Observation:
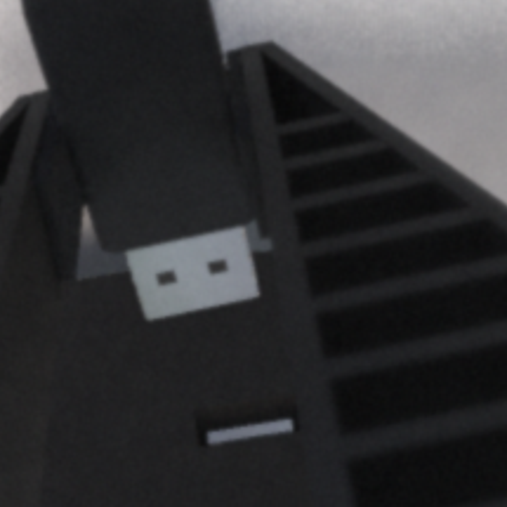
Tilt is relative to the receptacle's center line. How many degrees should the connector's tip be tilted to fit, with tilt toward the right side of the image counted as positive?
-3°
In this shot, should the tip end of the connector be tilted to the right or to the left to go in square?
It should be tilted to the left.
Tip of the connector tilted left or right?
Right
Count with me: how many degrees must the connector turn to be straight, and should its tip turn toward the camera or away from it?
2 degrees, away from the camera.
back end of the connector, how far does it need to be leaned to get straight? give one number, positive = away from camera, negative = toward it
-2°
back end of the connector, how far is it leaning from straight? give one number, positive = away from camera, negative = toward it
+2°
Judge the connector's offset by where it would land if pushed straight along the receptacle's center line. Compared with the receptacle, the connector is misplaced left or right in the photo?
Left
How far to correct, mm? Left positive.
-2 mm
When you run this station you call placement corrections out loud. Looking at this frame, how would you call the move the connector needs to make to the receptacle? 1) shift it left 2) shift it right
2
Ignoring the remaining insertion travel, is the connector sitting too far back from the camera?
No.
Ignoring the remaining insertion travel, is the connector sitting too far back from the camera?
No.
